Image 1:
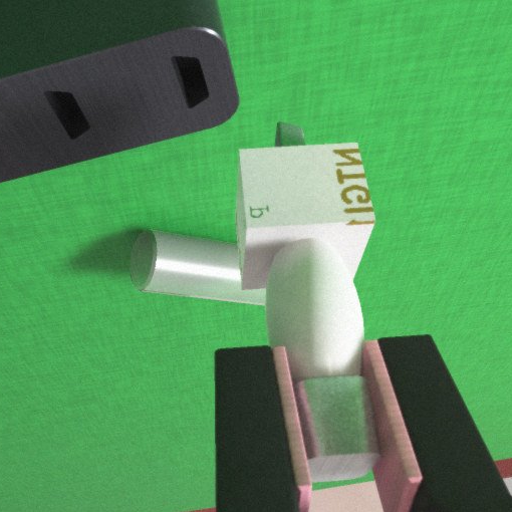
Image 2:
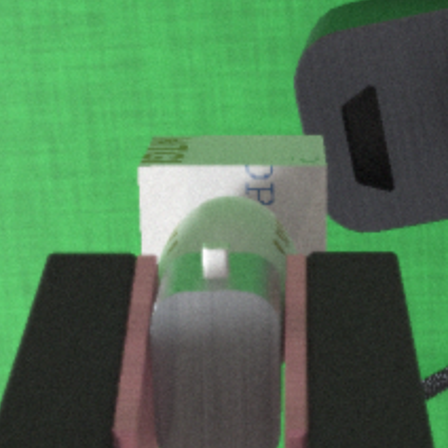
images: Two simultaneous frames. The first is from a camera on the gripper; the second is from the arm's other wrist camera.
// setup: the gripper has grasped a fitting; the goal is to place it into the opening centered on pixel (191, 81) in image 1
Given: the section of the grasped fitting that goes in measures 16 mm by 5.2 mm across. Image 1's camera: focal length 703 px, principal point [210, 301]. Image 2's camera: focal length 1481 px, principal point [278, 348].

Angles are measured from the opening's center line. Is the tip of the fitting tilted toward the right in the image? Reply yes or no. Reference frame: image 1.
yes

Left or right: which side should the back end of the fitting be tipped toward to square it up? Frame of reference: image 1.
Right

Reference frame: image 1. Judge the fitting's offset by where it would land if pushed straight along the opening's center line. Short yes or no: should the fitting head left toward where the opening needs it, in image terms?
Yes

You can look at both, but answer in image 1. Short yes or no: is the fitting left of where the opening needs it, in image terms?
No

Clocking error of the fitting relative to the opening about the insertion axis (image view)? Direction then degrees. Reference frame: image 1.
CW 11.7 deg

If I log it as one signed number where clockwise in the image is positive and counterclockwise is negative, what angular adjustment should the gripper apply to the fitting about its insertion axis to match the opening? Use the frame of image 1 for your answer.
-11.7°
